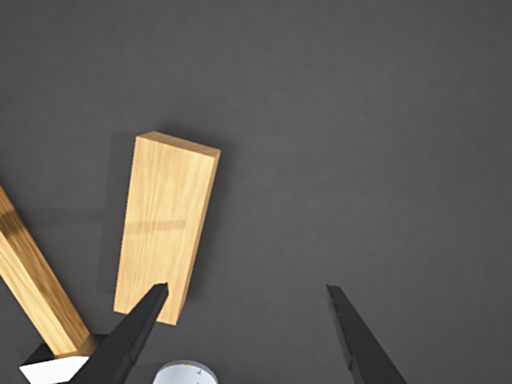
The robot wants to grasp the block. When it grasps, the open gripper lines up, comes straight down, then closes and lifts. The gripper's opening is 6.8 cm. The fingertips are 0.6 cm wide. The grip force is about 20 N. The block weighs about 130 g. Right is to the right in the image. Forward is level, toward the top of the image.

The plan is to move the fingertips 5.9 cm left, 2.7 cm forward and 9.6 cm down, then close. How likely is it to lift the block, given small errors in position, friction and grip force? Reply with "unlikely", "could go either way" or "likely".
likely

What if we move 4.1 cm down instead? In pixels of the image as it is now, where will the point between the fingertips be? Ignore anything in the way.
(250, 242)

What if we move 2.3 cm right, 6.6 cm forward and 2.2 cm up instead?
(321, 145)

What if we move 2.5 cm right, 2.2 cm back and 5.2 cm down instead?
(290, 264)
